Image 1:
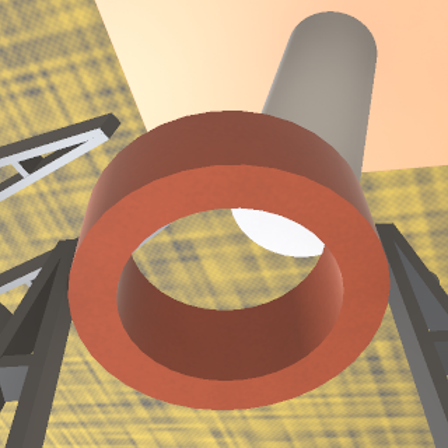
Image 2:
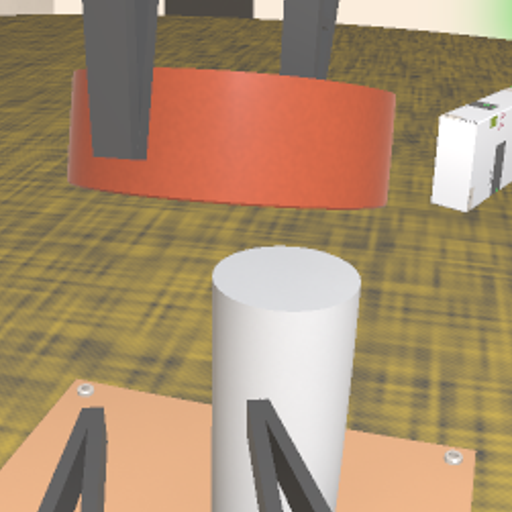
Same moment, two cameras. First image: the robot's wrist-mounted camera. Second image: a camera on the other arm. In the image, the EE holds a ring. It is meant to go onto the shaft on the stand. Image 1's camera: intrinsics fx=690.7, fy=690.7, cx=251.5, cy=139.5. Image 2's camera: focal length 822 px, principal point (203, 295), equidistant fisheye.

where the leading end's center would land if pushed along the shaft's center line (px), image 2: (226, 286)
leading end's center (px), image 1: (228, 235)
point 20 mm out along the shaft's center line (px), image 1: (272, 287)
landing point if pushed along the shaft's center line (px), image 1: (248, 178)
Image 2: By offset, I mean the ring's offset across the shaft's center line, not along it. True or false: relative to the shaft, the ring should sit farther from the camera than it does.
True
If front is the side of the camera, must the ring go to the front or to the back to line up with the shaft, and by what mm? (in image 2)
To the back, 4.2 mm.
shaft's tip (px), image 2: (286, 276)
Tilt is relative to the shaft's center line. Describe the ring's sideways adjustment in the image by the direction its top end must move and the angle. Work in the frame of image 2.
Left, 3°
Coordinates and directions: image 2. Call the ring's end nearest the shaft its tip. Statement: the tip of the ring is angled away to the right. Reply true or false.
false
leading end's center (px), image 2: (227, 190)
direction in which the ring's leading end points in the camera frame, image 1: [-0.06, -0.49, 0.87]
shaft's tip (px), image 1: (291, 210)
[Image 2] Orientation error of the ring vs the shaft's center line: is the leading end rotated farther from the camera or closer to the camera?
closer
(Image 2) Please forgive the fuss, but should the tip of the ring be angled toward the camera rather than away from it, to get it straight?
No
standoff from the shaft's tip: 15.7 mm
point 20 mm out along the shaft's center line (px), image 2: (292, 155)
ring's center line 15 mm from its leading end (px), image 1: (230, 297)
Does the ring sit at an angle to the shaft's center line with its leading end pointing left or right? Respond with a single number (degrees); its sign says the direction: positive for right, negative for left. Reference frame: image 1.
-14
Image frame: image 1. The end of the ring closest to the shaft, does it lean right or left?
It leans left.
